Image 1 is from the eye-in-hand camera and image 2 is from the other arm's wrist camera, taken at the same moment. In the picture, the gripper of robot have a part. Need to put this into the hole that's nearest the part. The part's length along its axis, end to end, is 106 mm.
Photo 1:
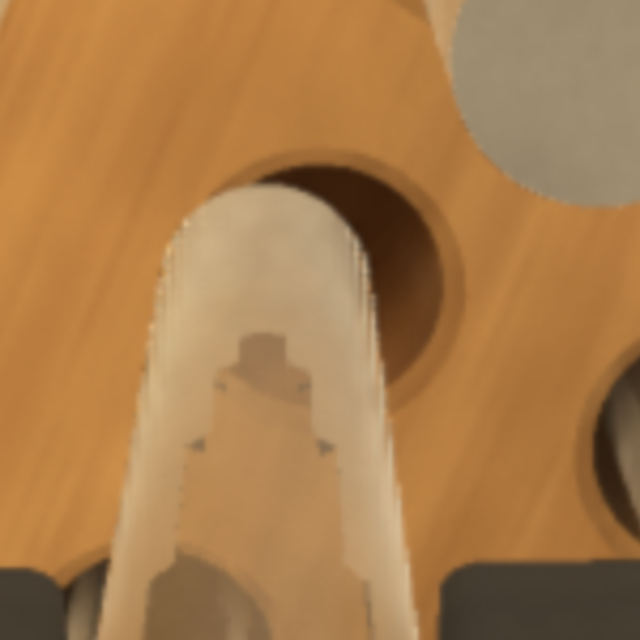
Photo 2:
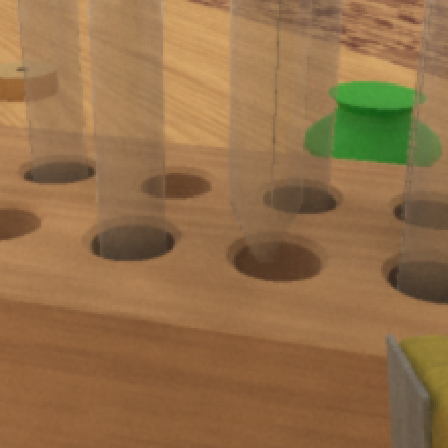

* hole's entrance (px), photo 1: [319, 291]
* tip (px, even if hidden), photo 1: [265, 246]
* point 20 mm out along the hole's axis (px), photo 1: [324, 384]
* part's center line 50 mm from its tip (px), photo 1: [260, 505]
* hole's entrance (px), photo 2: [277, 255]
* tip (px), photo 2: [263, 258]
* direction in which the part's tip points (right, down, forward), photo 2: [0.00, 0.93, 0.37]
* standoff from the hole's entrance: 1.5 mm
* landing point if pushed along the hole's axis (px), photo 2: [263, 266]
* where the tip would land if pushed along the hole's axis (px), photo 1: [265, 240]
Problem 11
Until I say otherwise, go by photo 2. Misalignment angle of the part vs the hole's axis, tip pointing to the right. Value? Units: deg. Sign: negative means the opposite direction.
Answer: 0.7
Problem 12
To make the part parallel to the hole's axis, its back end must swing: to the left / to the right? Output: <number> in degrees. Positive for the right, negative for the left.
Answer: 0.7
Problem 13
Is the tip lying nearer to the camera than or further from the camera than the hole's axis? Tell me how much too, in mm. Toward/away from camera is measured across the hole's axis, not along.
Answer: nearer, 3.9 mm
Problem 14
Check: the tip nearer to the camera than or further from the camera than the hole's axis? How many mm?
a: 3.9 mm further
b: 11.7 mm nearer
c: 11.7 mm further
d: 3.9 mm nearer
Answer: d
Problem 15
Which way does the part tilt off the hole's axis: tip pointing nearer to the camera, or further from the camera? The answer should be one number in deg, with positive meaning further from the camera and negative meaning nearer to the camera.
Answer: 0.1
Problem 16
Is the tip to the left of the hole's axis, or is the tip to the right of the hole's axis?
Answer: left
